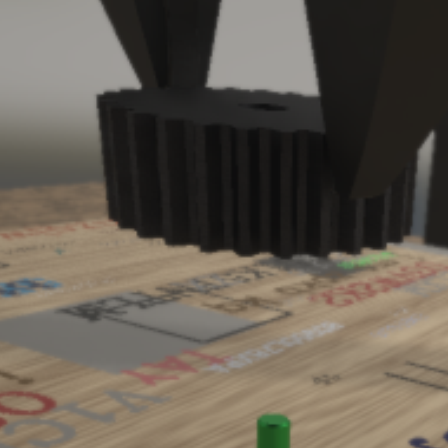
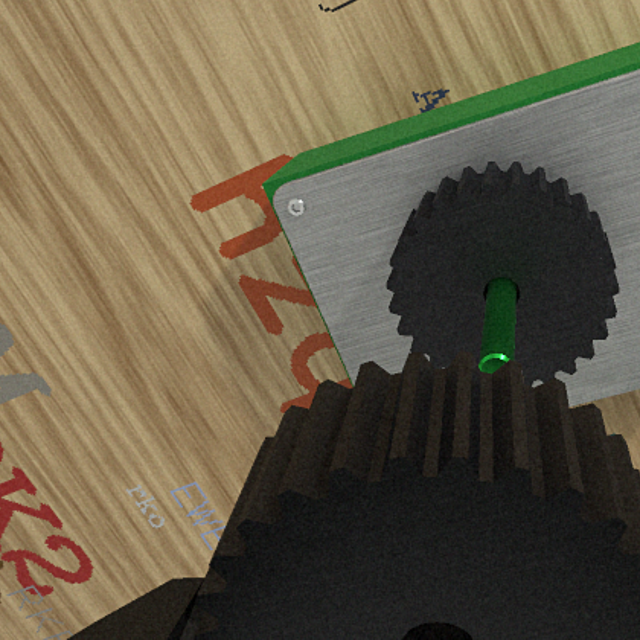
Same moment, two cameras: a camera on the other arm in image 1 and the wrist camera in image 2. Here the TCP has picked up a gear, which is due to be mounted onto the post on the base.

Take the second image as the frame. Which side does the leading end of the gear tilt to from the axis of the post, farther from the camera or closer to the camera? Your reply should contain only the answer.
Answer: closer
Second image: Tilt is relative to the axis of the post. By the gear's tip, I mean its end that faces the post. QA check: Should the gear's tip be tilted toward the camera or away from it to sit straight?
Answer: The tip should be tilted 2° away from the camera.
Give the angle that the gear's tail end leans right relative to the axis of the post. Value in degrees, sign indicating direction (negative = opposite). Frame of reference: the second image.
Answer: 3
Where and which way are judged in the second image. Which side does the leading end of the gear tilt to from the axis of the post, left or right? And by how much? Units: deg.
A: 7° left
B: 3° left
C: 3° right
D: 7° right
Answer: B
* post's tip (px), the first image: (273, 418)
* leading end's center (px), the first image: (264, 217)
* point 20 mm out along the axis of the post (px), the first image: (275, 303)
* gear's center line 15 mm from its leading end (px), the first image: (263, 112)
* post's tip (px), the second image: (495, 371)
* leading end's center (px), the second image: (446, 519)
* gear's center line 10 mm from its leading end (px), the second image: (441, 596)
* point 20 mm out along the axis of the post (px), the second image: (489, 453)
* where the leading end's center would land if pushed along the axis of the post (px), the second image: (468, 368)
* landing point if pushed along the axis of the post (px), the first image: (262, 409)
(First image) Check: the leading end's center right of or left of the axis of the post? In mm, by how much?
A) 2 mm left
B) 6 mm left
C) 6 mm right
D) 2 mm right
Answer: A
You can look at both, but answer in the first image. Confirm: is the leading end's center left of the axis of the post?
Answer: yes
